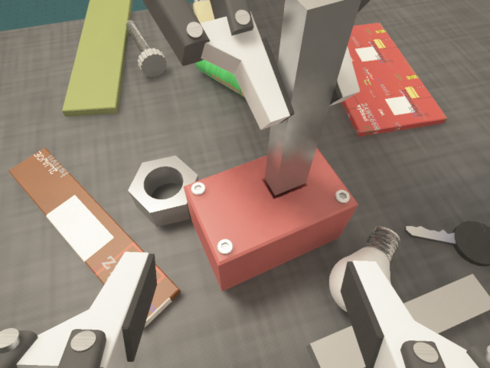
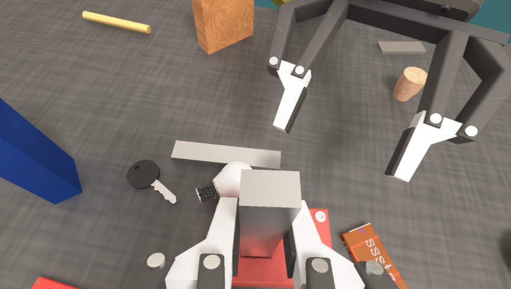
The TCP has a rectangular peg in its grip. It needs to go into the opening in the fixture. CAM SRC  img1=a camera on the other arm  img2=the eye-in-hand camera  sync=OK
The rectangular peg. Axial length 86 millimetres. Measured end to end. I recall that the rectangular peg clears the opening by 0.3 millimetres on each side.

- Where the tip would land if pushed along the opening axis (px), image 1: (284, 182)
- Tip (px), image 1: (285, 180)
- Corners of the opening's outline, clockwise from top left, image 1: (263, 179), (294, 167), (306, 185), (274, 198)
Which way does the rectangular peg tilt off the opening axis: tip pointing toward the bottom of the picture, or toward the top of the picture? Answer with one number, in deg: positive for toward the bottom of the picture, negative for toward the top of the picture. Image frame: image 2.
0.1
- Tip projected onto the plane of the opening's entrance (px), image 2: (256, 246)
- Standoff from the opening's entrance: 1.4 mm
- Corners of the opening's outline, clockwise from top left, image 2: (242, 236), (271, 237), (271, 257), (241, 256)
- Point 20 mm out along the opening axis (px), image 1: (289, 156)
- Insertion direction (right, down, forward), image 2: [-0.04, 0.52, 0.85]
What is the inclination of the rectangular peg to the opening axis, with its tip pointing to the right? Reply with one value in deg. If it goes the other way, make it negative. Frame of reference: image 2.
0.1
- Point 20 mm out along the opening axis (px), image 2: (258, 239)
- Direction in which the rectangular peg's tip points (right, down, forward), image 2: [-0.04, 0.52, 0.85]
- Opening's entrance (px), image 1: (284, 182)
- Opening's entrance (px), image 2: (256, 246)
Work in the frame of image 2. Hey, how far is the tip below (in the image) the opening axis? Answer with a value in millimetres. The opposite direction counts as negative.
0.1
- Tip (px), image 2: (256, 246)
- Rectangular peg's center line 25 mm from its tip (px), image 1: (292, 145)
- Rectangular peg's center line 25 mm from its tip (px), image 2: (258, 236)
